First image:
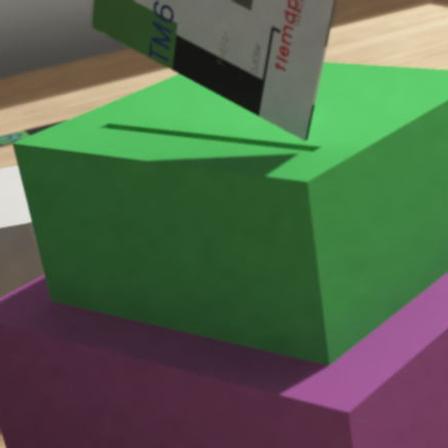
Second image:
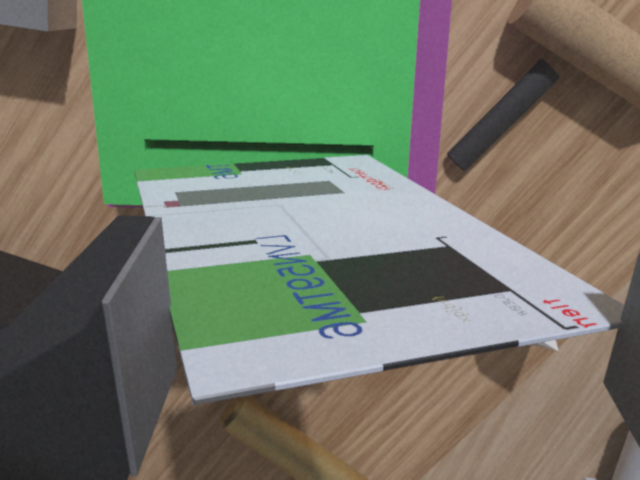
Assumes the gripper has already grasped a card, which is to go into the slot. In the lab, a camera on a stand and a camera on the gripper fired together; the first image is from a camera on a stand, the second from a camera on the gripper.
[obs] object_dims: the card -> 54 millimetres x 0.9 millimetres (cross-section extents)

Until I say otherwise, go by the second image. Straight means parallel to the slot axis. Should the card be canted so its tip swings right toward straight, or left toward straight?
Right

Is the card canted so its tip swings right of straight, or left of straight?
Left

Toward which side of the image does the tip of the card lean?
Left

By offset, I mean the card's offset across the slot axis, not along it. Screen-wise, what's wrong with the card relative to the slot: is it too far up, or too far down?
It's too far down on the screen.

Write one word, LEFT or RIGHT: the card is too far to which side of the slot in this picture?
RIGHT

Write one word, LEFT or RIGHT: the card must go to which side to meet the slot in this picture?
LEFT

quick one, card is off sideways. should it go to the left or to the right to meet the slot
to the left
